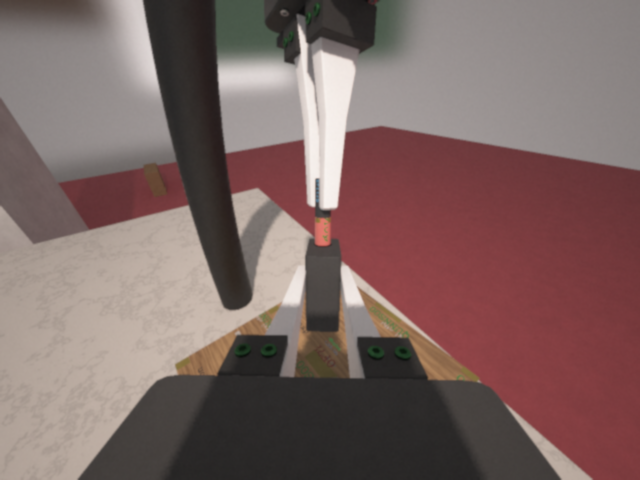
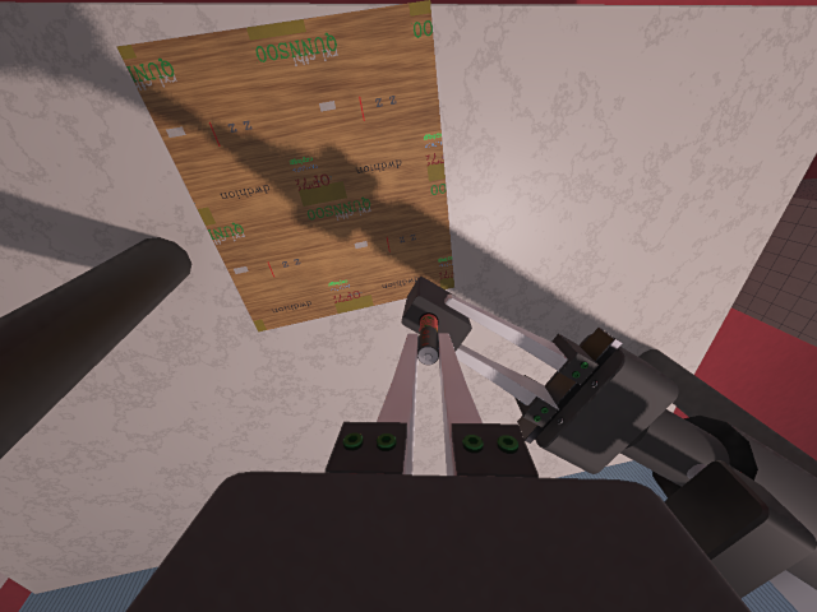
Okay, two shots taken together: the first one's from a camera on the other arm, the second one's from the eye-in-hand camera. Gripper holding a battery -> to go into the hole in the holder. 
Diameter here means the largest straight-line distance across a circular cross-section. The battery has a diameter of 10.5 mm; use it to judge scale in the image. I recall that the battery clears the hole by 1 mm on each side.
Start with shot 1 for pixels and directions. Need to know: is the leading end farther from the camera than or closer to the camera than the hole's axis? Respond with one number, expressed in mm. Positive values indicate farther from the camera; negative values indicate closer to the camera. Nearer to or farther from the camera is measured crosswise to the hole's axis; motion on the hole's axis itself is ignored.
0
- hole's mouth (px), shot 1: x=322, y=244
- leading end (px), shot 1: x=322, y=244
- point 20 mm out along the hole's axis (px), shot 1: x=323, y=215
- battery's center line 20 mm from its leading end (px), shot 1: x=322, y=215
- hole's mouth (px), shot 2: x=428, y=322
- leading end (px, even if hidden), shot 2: x=428, y=322
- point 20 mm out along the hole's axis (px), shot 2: x=428, y=335
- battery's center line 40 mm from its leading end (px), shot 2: x=428, y=352
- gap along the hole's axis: 0 mm
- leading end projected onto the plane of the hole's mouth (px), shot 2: x=428, y=322
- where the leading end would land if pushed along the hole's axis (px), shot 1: x=322, y=244
